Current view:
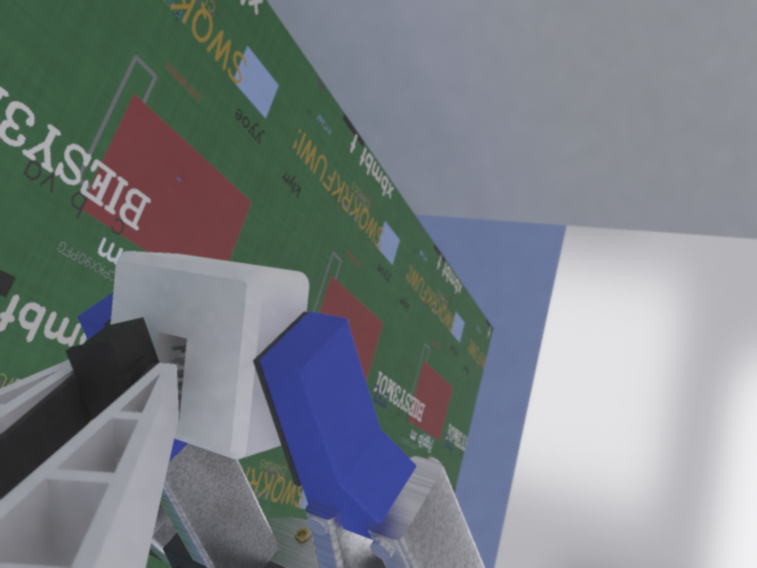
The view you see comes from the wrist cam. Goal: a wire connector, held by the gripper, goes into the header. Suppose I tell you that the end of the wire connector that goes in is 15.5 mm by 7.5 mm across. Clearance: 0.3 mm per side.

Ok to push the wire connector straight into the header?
Not yet. Swing the wire connector's back end 20° up in the image and 25° away from the camera, pivoting on its leading end. Roll it 16° clockwise, as seen from its back end. Shift the wire connector 4.1 mm down in the image and 2.0 mm toward the camera. Then guide it straight in.
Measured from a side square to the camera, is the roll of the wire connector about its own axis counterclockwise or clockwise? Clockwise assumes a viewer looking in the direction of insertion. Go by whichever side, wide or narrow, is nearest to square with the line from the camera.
Clockwise
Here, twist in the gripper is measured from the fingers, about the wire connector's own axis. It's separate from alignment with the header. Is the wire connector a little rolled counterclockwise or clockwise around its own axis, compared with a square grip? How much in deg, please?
16° counterclockwise
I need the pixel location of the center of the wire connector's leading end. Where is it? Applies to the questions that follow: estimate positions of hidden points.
(139, 357)
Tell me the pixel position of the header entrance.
(168, 375)
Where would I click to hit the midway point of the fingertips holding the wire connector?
(126, 387)
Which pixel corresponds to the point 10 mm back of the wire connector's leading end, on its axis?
(117, 379)
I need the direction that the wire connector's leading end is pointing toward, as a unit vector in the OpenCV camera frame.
[0.04, -0.28, 0.96]
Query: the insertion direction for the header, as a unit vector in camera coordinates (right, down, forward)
[0.51, 0.00, 0.86]
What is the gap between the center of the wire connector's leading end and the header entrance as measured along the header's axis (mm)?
4.9
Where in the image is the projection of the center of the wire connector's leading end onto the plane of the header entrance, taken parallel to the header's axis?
(159, 355)
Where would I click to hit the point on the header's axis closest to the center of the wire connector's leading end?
(148, 378)
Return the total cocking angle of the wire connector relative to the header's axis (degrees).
32
